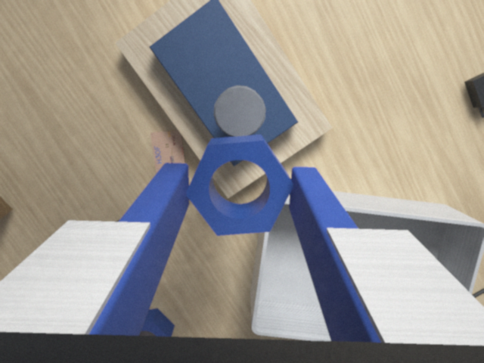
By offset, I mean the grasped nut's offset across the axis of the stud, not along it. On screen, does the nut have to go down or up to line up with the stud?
Up
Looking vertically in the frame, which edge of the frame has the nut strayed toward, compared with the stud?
The bottom edge
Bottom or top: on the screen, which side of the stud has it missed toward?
bottom
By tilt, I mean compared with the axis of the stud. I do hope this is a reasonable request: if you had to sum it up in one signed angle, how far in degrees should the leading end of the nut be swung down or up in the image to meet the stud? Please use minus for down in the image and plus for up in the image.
-2°
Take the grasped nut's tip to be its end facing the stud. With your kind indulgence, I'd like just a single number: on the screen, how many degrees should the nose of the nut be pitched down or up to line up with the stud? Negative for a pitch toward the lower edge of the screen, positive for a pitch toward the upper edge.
-2°
